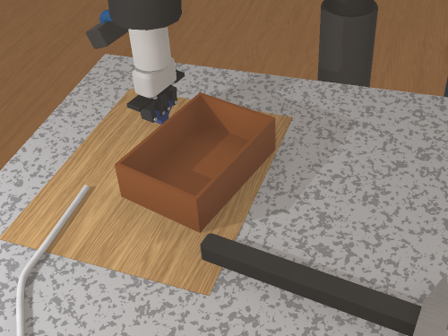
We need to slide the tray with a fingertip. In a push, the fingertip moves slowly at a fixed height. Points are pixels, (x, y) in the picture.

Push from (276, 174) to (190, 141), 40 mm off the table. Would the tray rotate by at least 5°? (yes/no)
no
